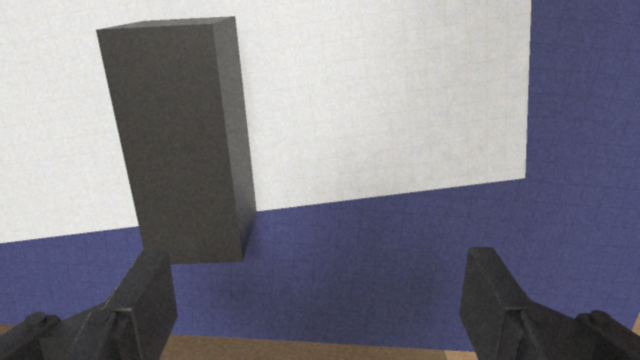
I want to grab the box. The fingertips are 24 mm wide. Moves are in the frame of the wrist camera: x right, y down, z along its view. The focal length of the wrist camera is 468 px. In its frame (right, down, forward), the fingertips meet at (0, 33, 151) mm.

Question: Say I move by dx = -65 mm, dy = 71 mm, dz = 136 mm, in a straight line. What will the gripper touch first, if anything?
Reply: Nothing

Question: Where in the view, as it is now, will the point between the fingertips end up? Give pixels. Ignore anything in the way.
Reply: (213, 350)

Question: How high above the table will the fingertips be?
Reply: 71 mm

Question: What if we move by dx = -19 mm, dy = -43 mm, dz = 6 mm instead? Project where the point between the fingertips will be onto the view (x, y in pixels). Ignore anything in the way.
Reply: (261, 151)
